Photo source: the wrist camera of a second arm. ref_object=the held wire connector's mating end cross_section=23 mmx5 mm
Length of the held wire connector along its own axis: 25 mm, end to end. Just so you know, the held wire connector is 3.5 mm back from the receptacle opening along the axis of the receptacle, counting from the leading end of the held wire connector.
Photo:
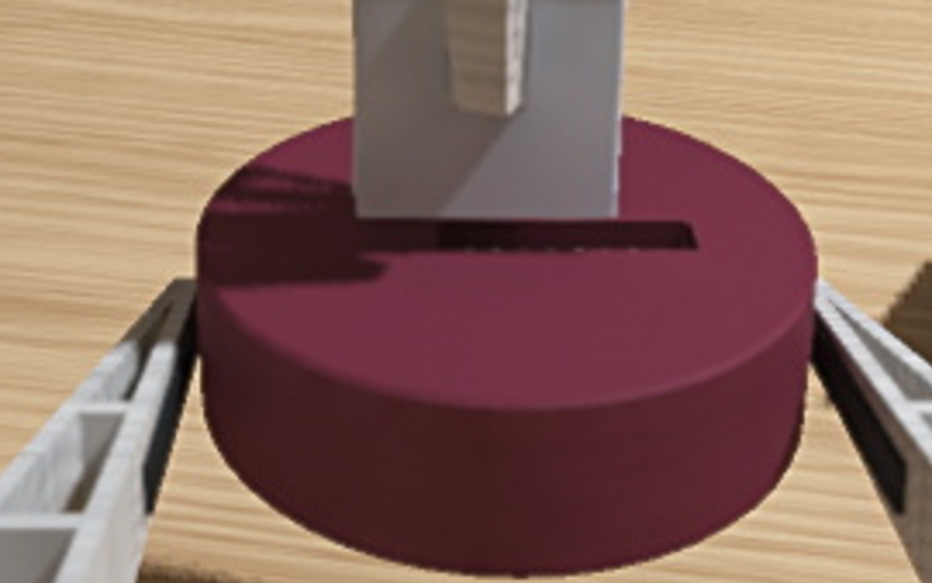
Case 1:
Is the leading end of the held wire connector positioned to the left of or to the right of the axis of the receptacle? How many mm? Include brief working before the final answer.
Leading end at (484, 206), receptacle at (565, 235)
Gap along the axis ≈ 3.5 mm
Pushed straight in, it lands at (483, 241)
Its miss has a component of 82.0 px to the left
Scale that way ≈ 11.1 px/mm
Offset = 82.0 / 11.1 = 7.4 mm
So: 7.4 mm left
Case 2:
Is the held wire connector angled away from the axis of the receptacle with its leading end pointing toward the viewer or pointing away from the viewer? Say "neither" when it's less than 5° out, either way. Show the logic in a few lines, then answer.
Leading end at (484, 206)
10 mm back along its center line: (486, 104)
If it were straight, that would be at (486, 104)
The difference has a component of 0.0 px away from the viewer
At about 4.69 px/mm, that's 0.0 / 4.69 = 0.0 mm
Its rear end leans asin(0.0 / 10) = 0° that way
So: neither
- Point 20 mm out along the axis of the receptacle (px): (573, 30)
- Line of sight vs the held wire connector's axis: 62°
